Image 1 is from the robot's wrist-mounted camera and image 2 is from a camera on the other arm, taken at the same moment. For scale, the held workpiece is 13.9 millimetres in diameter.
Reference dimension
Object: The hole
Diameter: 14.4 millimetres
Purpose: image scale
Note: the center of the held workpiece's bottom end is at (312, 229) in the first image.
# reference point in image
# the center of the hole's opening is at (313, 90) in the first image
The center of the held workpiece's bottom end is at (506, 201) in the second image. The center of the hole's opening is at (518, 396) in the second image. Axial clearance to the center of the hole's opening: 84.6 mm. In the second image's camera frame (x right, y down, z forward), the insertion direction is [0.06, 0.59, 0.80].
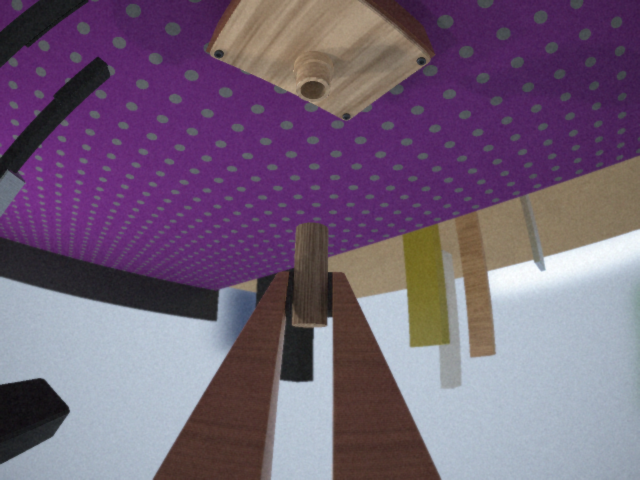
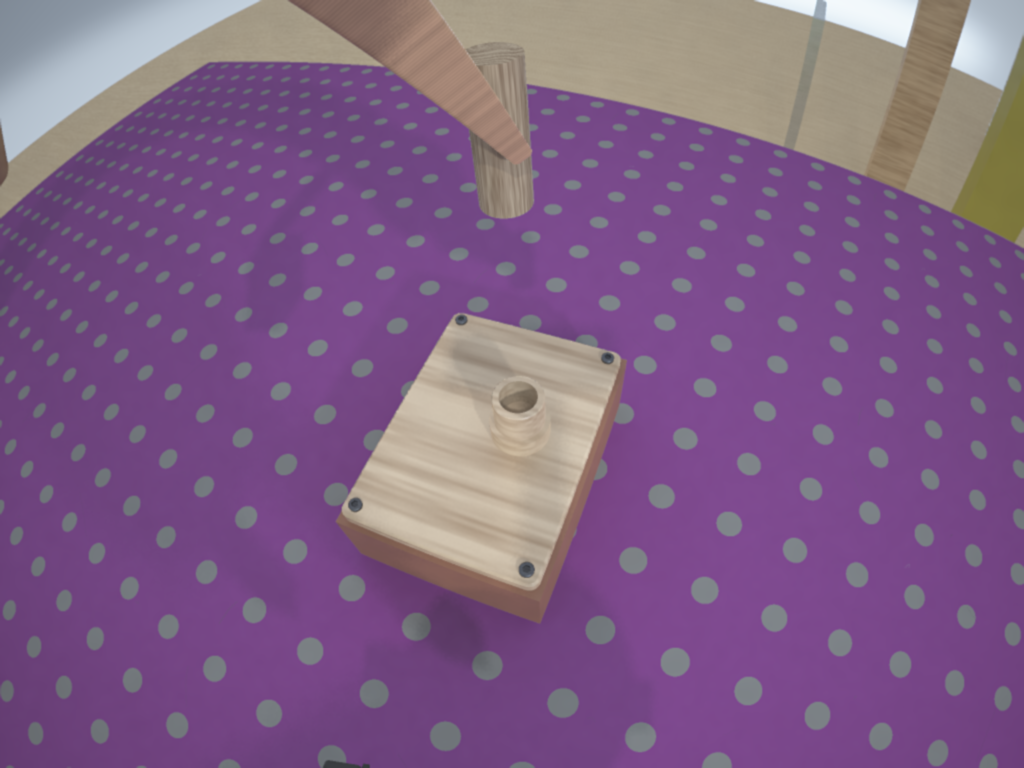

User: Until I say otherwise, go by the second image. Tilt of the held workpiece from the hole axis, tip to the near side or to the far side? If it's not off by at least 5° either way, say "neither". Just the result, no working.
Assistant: neither
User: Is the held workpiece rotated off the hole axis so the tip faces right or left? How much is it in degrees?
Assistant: Right, 1°
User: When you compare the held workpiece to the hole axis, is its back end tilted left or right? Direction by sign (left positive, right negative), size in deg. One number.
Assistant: 1
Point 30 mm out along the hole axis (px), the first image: (312, 129)
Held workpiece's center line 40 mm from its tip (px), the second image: (491, 56)
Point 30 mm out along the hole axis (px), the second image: (514, 343)
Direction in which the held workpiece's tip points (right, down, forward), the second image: [0.08, 0.57, 0.81]
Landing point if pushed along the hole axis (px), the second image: (520, 395)
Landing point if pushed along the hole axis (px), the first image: (314, 91)
